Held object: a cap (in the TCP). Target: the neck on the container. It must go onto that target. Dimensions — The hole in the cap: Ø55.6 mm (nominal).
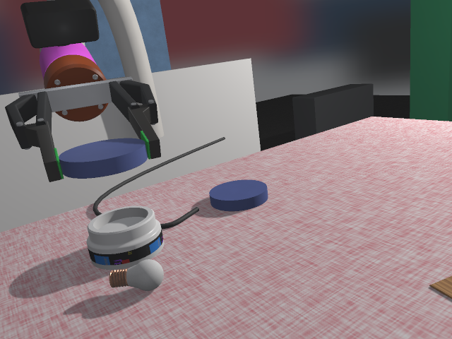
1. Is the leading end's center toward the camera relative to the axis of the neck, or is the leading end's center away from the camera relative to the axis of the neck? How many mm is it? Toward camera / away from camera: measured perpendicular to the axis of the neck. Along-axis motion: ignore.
Unclear from this view: probably between 26.0 mm toward and 15.0 mm toward. A closer look or another angle would help.

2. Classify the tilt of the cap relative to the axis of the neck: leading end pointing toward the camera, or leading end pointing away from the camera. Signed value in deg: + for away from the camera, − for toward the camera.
+2

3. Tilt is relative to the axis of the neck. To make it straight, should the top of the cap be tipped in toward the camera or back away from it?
It should be tipped 2 degrees back away from the camera.

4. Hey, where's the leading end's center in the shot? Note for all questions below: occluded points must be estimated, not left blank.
(106,164)

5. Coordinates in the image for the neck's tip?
(121,218)

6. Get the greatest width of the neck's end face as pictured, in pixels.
66

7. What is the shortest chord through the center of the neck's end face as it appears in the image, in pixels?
23

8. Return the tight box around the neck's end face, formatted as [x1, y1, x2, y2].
[88, 205, 152, 232]

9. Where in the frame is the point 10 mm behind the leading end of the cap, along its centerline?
(103,151)

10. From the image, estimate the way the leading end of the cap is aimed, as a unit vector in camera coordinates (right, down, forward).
[0.10, 0.94, 0.32]

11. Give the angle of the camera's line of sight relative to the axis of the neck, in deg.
69

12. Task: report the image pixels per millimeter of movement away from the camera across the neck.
0.4

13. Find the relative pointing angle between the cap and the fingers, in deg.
74

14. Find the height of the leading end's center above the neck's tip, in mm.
51.8

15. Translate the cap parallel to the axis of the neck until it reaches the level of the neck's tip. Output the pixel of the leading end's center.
(120,228)

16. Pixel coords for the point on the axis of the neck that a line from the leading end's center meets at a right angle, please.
(107,157)

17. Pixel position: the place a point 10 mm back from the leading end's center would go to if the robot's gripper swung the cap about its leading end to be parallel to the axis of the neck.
(103,151)

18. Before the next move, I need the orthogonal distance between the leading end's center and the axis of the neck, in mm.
21.0
